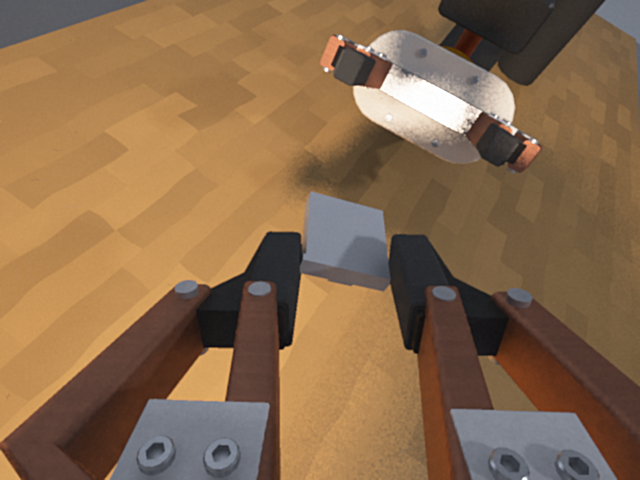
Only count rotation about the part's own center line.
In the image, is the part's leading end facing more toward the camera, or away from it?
Away
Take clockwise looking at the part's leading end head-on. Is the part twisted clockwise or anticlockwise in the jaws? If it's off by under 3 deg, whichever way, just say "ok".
Anticlockwise
